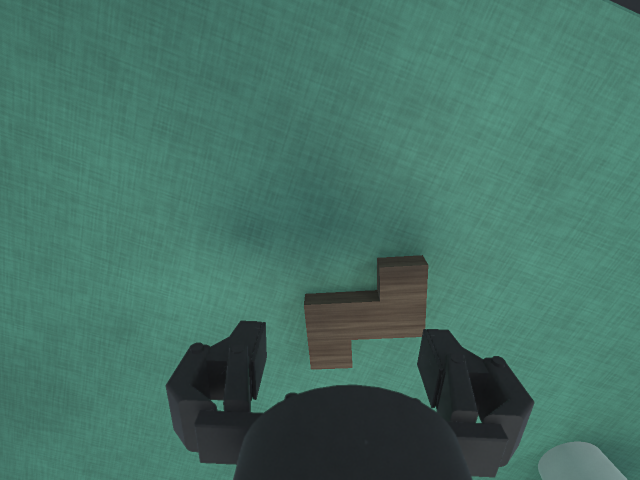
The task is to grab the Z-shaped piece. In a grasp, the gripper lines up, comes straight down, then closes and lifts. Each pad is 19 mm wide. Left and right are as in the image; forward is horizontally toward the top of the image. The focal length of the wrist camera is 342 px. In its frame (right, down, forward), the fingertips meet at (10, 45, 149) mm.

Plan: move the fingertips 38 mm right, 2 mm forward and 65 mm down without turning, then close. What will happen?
It's held firmly, and lifts cleanly.

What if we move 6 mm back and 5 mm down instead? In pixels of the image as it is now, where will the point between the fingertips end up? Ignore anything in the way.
(342, 348)

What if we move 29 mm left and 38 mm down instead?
(286, 295)

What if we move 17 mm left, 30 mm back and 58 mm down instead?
(311, 320)

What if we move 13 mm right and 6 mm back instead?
(371, 355)

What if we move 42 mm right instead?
(439, 345)

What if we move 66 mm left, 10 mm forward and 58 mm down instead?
(228, 262)

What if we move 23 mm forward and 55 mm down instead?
(340, 244)
